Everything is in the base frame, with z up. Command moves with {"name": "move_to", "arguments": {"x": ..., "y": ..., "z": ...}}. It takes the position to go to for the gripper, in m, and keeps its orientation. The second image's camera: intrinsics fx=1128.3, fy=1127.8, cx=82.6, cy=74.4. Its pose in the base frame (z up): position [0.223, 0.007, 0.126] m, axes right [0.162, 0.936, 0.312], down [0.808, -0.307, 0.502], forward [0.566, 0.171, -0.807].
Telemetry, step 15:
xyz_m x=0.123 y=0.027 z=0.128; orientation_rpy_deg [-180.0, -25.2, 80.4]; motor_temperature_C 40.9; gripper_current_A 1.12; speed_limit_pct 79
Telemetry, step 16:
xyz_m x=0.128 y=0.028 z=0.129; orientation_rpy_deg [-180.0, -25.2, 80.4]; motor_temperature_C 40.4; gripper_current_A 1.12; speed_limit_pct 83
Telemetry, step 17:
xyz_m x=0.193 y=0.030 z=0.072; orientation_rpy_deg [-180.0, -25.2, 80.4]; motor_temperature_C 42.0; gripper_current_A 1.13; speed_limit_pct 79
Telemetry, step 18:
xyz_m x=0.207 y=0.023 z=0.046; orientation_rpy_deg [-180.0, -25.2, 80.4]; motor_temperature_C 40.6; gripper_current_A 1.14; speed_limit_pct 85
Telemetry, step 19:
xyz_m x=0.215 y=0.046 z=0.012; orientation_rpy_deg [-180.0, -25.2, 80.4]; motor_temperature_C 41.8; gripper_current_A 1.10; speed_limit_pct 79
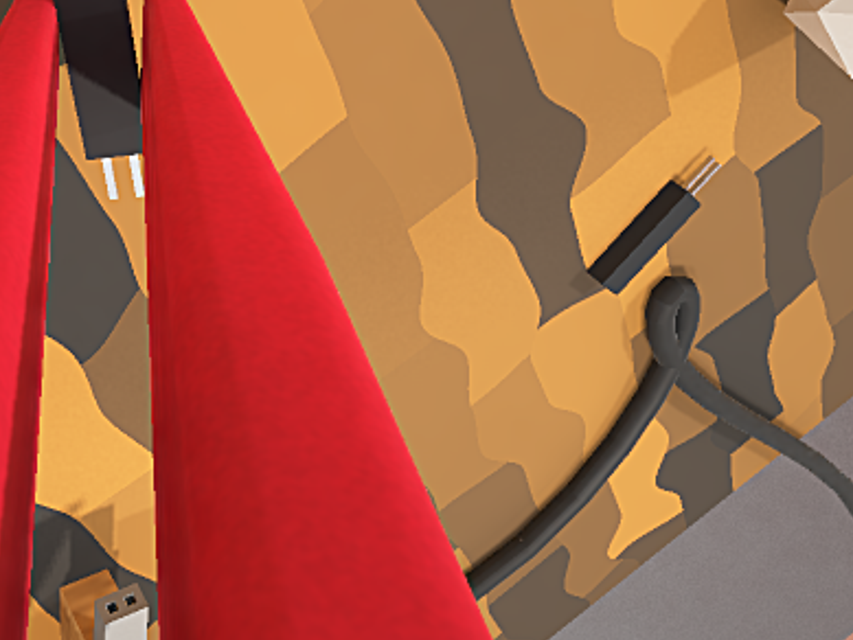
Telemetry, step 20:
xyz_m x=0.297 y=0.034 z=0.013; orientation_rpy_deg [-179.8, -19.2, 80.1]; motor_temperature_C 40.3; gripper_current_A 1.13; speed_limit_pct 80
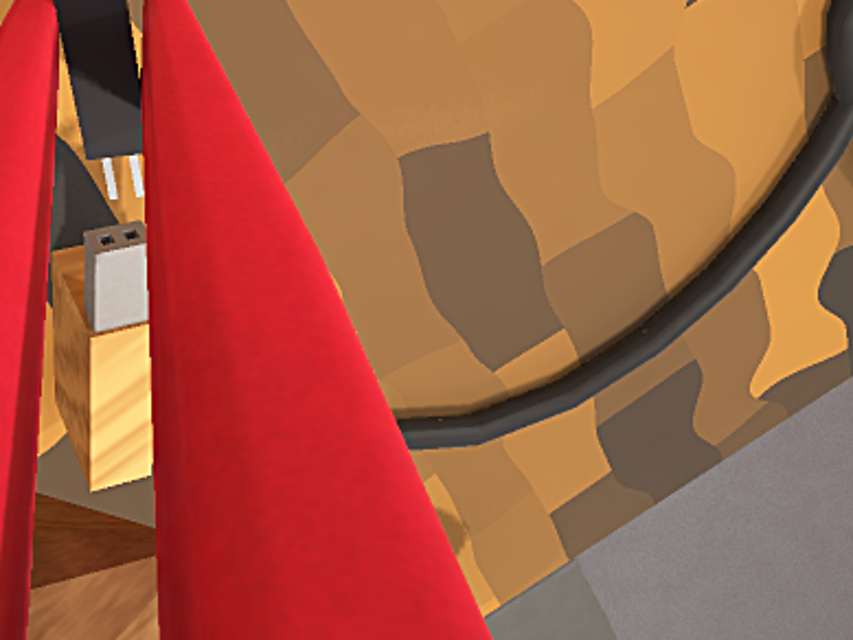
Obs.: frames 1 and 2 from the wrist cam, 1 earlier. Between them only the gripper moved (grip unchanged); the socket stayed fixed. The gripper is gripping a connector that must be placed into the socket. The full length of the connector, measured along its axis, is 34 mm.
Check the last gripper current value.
1.13 A
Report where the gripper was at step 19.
x=0.215 y=0.046 z=0.012
